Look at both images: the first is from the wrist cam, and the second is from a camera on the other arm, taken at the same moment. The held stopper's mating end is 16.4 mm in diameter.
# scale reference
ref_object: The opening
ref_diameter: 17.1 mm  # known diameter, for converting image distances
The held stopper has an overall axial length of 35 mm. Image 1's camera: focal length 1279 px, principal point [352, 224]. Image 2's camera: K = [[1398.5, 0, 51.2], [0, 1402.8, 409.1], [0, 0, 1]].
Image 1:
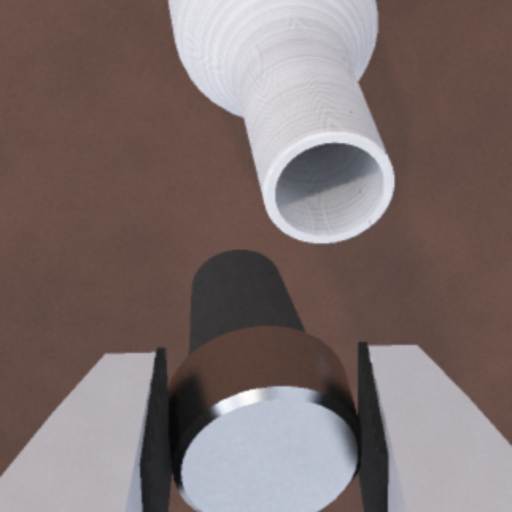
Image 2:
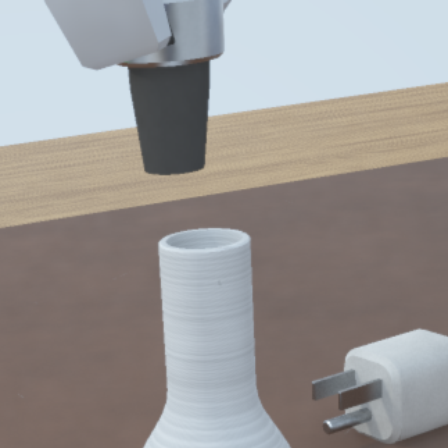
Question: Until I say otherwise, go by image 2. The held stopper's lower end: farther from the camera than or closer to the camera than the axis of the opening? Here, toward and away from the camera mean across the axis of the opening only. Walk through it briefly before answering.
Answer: Image 2: tip at [174, 168], opening at [204, 239]
Image 1: tip at [236, 285], opening at [330, 190]
Let g be the gap along the axis, d the offset away from image 2's camera, and s the offset to the right in image 2
s ≈ -5.5 mm
In image 2 it looks 14.9 mm out along the axis: 0.97 g + 0.24 d = 14.9
In image 1 it looks -16.6 mm across the axis (right is positive): 0.99 d + 0.17 s = -16.6
Solving: g = 19.3 mm, d = -15.8 mm
So: closer

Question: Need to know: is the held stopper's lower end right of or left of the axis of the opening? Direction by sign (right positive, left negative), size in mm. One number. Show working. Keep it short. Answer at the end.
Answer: Tip at [174, 168], opening at [204, 239]
Gap along the axis ≈ 19.4 mm
Pushed straight in, it lands at [179, 258]
Its miss has a component of 25.3 px left
Scale that way ≈ 4.6 px/mm
Offset = 25.3 / 4.6 = 5.5 mm
So: -5.5

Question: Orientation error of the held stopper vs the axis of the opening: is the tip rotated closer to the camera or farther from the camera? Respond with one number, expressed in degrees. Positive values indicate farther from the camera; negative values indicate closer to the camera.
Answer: 0
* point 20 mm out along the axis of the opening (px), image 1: [354, 267]
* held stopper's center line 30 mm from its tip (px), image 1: [264, 435]
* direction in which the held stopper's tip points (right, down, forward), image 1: [-0.19, -0.56, 0.80]
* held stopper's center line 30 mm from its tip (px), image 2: [166, 20]
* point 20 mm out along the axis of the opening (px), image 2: [199, 149]
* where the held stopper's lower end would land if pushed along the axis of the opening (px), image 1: [221, 209]
